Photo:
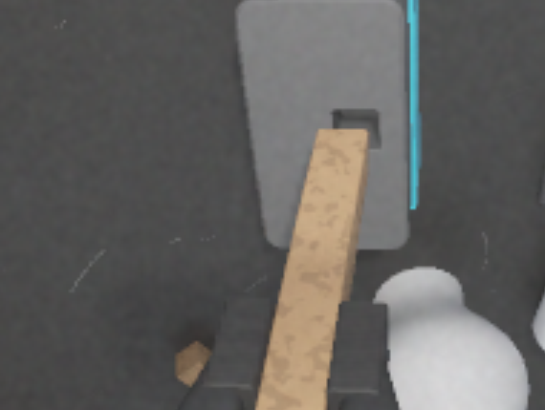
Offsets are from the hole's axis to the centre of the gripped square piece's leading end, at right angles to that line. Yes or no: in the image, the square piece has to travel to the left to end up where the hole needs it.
No

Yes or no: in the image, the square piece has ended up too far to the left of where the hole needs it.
Yes

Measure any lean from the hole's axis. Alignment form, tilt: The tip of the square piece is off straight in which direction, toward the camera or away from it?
The tip is off straight by 2° toward the camera.

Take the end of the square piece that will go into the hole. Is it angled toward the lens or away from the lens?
Toward the lens

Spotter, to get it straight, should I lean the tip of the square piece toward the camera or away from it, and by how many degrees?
Away from the camera, 2°

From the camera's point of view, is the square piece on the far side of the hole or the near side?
The near side
